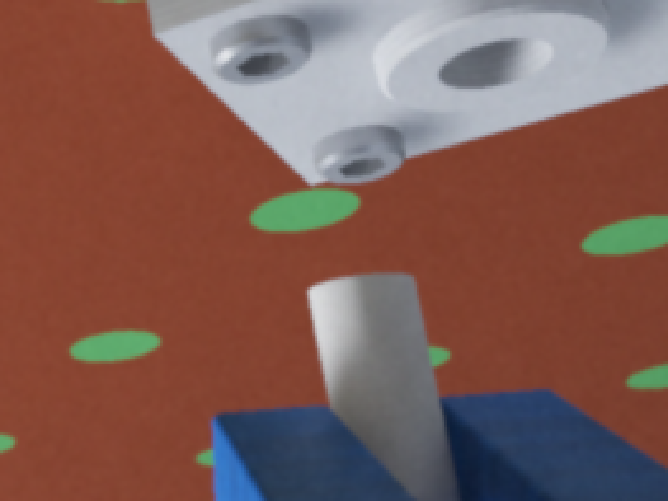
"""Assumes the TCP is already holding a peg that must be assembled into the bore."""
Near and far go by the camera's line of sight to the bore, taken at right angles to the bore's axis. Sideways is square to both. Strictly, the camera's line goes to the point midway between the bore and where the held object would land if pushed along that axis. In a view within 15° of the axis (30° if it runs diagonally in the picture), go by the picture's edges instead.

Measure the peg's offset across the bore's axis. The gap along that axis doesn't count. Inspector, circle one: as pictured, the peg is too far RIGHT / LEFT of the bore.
Left

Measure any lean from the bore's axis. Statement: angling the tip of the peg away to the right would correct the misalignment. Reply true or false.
false

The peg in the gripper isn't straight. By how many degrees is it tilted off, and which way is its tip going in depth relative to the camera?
7°, tip toward the camera

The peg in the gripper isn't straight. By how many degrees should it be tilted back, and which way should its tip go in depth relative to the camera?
7°, tip away from the camera
